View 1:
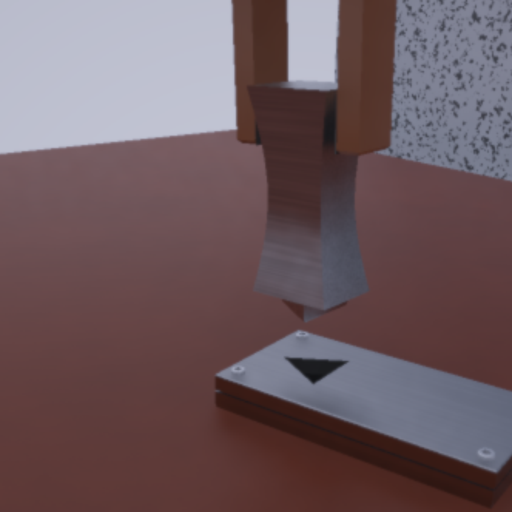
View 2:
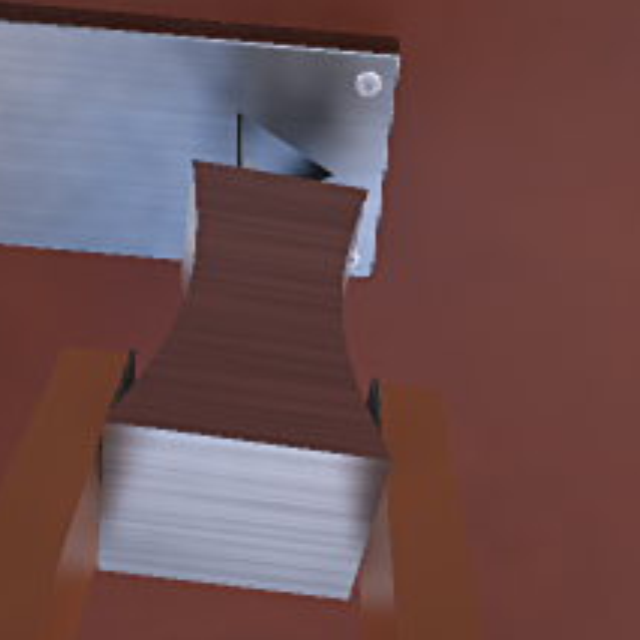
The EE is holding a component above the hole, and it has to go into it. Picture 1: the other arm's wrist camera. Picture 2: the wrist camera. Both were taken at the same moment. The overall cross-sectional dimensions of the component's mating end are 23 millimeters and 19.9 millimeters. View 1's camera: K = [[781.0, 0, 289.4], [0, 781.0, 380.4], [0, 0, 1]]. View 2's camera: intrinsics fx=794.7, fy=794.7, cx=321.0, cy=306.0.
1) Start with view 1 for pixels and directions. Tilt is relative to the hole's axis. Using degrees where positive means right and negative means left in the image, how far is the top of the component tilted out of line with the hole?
-2°
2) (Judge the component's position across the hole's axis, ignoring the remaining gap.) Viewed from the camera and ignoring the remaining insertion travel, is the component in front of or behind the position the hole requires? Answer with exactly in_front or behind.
behind
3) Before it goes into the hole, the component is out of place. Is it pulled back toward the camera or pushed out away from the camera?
Pushed out
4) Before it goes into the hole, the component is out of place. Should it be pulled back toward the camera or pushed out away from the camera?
Pulled back
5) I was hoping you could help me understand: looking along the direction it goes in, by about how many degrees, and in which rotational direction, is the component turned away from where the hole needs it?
6° clockwise
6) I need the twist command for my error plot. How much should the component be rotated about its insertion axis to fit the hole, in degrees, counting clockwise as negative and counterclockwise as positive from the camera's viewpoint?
6°
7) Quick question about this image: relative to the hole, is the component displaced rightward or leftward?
It's displaced leftward.
